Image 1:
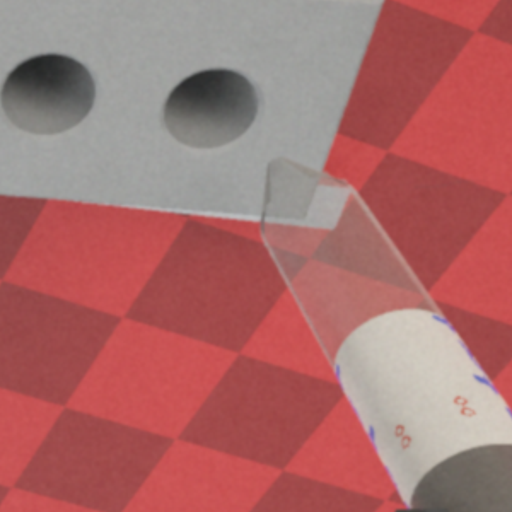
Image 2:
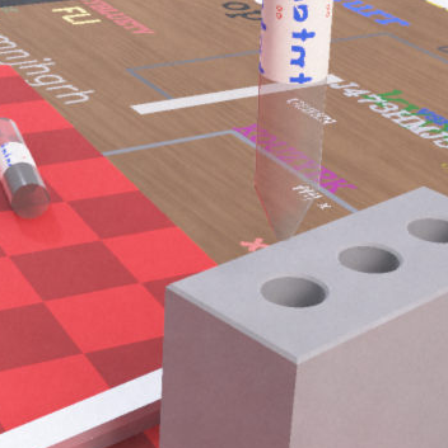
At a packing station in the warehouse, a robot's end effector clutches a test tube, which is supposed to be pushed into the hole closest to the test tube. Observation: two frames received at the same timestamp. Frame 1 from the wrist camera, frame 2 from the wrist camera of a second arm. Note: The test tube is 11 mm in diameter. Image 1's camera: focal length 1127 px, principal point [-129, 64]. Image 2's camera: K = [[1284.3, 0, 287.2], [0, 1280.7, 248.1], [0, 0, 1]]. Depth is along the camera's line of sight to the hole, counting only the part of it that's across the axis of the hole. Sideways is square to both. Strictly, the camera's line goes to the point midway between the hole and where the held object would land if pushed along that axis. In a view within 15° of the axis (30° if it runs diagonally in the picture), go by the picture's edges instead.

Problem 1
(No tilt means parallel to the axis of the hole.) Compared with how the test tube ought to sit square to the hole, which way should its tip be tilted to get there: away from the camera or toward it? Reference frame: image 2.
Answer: Toward it

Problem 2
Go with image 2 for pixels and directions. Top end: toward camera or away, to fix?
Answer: away

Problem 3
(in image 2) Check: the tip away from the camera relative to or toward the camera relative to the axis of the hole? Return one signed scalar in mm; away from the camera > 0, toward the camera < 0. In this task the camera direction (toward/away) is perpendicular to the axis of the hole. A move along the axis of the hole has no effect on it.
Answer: -4
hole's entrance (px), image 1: [212, 112]
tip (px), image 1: [278, 166]
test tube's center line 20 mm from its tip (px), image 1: [349, 280]
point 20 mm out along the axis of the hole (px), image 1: [260, 208]
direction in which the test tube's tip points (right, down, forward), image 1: [-0.04, -0.49, 0.87]
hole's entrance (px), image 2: [293, 289]
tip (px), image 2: [283, 237]
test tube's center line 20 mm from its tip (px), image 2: [289, 131]
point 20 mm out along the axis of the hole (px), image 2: [302, 188]
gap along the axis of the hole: 12 mm
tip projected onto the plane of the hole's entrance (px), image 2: [278, 298]
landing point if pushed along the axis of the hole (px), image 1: [248, 111]
